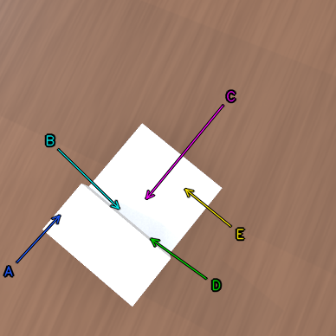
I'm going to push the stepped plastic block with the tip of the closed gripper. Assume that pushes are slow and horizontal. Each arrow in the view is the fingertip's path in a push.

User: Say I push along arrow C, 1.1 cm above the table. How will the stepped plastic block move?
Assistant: It slides along with almost no turn.
